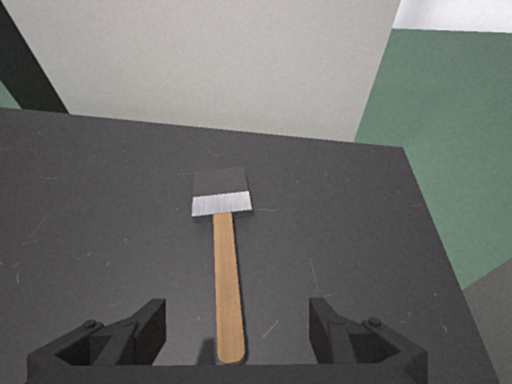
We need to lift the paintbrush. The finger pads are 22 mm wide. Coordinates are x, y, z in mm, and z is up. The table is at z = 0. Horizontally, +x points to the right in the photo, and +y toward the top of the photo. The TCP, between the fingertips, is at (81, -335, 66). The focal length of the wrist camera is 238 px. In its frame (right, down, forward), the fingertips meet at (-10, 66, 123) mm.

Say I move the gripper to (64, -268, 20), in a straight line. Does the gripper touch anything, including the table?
No

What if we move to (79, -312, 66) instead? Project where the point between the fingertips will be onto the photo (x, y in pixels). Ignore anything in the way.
(236, 277)

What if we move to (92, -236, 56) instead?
(257, 194)
